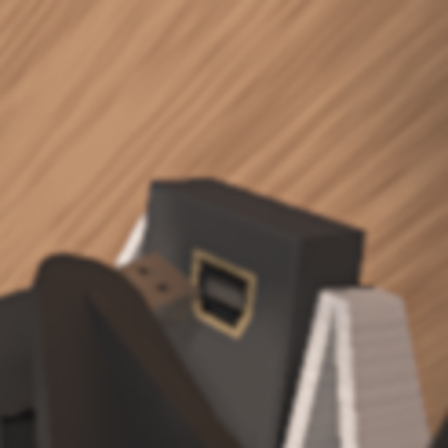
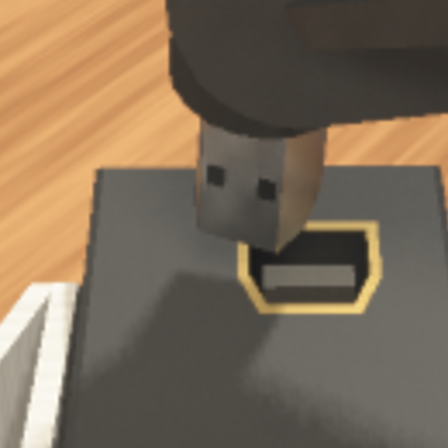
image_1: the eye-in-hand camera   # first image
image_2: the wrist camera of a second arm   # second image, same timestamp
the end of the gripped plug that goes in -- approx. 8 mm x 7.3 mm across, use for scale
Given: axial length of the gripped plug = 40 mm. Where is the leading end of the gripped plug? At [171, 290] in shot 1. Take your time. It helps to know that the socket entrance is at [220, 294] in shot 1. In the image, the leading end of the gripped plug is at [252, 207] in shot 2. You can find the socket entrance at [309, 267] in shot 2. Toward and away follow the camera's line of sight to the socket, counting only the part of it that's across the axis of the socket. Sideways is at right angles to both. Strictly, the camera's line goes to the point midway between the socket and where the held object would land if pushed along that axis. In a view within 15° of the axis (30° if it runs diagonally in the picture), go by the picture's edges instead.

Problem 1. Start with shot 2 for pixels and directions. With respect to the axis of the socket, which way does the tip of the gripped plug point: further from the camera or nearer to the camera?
further

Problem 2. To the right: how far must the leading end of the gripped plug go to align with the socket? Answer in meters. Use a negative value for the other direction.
0.004

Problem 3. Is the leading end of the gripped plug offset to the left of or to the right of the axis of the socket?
left

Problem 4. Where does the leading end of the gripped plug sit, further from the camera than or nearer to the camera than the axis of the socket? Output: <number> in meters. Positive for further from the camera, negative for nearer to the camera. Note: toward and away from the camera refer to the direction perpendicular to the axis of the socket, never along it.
-0.001

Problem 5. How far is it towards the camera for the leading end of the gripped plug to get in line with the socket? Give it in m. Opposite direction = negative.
-0.001

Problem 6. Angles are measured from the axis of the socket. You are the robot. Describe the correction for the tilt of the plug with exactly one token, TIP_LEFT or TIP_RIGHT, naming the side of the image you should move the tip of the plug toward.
TIP_RIGHT

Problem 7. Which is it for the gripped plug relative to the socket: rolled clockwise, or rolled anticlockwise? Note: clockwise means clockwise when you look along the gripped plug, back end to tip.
clockwise
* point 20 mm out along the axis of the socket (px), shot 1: [120, 310]
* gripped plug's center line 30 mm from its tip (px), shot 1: [16, 349]
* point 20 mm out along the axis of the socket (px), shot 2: [309, 28]
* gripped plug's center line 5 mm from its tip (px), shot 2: [256, 154]
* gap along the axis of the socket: 0.006 m
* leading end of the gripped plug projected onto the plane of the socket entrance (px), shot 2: [253, 271]
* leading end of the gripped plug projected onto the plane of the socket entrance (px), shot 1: [197, 286]

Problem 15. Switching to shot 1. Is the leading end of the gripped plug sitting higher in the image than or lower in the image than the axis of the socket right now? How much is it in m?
higher, 0.002 m

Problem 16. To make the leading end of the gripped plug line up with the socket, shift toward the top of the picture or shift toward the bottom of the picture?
down
